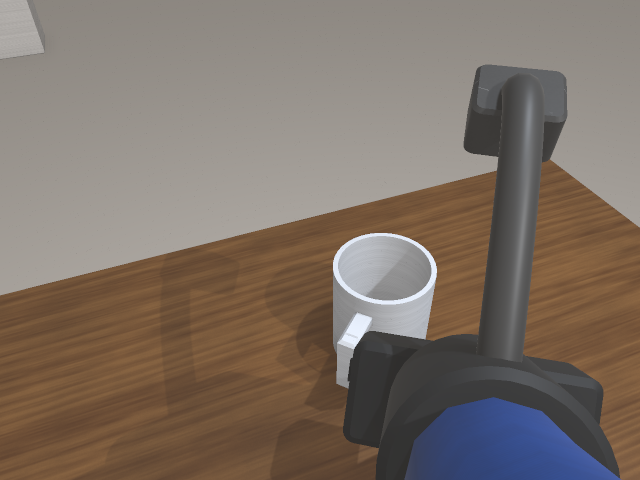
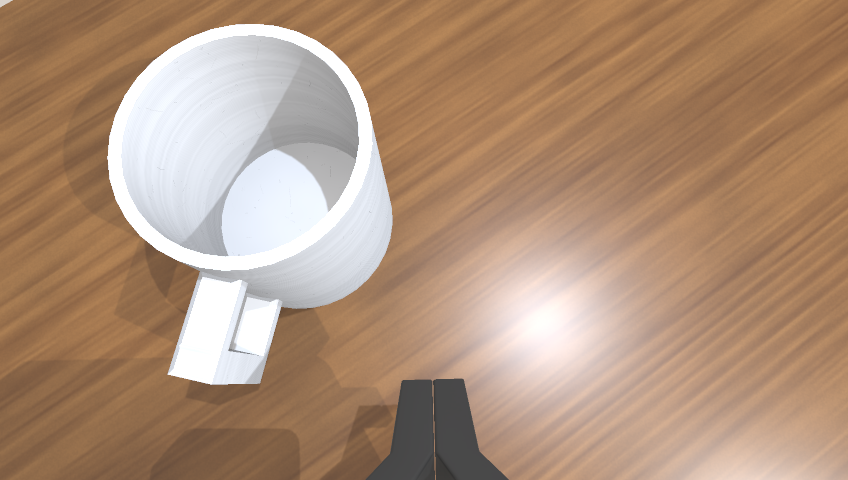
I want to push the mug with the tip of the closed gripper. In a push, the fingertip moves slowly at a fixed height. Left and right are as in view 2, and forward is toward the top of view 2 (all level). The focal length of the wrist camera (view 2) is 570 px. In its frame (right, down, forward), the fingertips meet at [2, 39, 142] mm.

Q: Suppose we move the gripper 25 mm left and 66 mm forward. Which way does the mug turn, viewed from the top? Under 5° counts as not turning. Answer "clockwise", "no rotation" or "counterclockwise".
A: counterclockwise
